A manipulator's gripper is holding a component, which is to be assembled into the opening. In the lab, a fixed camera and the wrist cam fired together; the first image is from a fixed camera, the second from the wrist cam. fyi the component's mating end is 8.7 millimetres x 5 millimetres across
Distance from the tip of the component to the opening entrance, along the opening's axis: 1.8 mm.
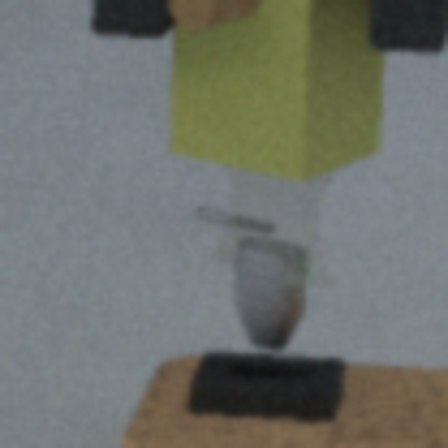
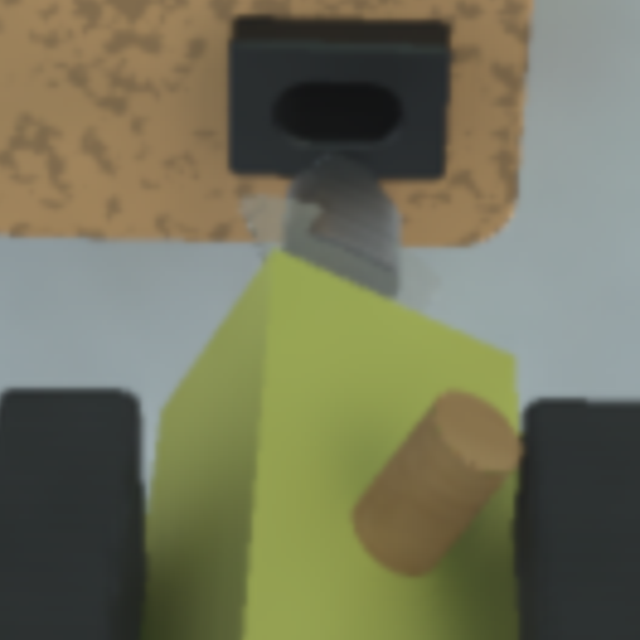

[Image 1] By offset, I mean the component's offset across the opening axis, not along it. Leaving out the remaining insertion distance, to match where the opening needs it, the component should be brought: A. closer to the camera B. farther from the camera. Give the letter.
A

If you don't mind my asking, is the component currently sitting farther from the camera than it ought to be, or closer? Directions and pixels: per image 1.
farther

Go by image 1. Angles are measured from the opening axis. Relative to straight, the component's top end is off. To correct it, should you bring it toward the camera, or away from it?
away

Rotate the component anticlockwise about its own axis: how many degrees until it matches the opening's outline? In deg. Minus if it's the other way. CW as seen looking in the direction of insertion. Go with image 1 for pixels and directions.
28

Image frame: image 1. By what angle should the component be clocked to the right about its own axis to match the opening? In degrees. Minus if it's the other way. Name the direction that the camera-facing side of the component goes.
28
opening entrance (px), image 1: x=268, y=370
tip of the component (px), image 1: x=268, y=345
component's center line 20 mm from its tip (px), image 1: x=274, y=174
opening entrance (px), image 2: x=338, y=115
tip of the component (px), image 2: x=344, y=171
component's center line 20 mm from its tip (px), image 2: x=337, y=356
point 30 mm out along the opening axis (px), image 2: x=328, y=411
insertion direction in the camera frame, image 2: [0.00, -0.50, 0.87]
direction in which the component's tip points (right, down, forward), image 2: [0.00, -0.48, 0.88]
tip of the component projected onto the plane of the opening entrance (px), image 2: x=344, y=156
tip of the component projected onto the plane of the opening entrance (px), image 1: x=267, y=359

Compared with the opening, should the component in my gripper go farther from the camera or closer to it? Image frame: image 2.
It should go closer to the camera.

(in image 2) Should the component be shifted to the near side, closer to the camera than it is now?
Yes
